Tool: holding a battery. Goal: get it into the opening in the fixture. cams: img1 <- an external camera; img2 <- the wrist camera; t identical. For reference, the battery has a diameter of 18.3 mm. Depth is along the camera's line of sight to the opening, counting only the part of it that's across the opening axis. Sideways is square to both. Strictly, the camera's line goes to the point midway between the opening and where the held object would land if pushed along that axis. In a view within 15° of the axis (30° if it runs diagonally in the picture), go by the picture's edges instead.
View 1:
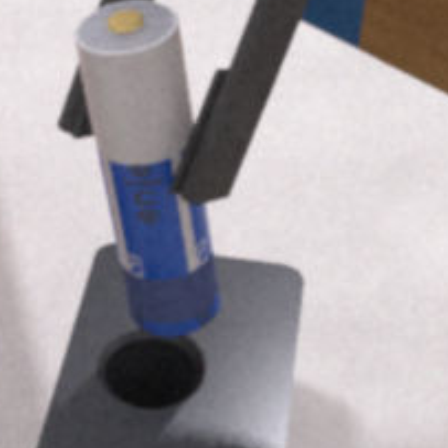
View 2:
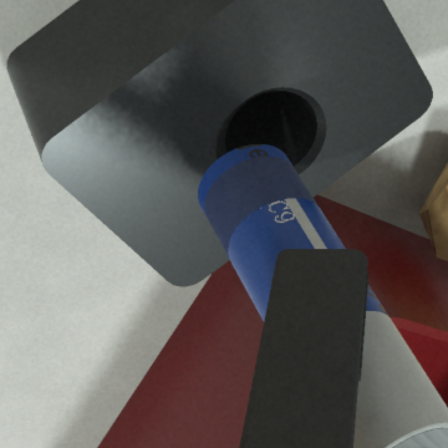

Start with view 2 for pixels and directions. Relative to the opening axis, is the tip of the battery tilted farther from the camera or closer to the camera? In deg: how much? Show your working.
If it were straight, the battery would be seen about 38° from end-on
It's seen about 48° from end-on
Its tail end leans 48 - 38 = 10° farther from the camera, so its tip points closer to the camera
Answer: 10° closer

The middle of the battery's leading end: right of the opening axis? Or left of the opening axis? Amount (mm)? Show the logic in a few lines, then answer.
Tip at (244, 181), opening at (274, 138)
Gap along the axis ≈ 9.2 mm
Pushed straight in, it lands at (228, 156)
Its miss has a component of 48.6 px left
Scale that way ≈ 5.22 px/mm
Offset = 48.6 / 5.22 = 9.3 mm
Answer: 9.3 mm left
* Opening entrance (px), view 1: (151, 368)
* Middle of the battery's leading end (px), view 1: (175, 306)
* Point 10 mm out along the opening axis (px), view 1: (152, 333)
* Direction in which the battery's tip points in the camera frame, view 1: [0.17, 0.80, 0.58]
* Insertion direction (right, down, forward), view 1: [0.01, 0.77, 0.64]
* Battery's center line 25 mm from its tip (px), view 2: (300, 276)
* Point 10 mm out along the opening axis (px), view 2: (293, 165)
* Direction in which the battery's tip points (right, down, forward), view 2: [-0.48, -0.72, 0.51]
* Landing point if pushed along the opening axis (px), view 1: (174, 337)

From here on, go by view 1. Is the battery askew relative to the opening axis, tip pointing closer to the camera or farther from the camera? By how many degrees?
4° closer

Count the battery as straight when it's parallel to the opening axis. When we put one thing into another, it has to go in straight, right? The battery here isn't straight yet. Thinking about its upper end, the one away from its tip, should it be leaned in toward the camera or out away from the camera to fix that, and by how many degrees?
In toward the camera, 4 degrees.
